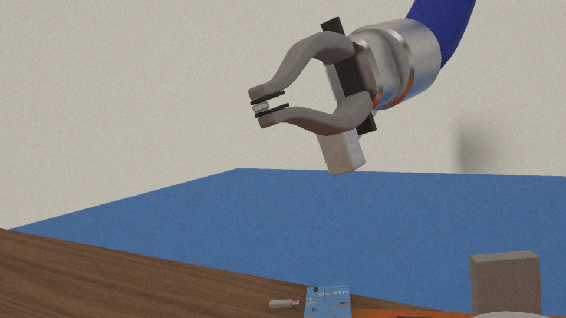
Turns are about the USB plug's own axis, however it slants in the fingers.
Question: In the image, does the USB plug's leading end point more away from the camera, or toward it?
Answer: toward
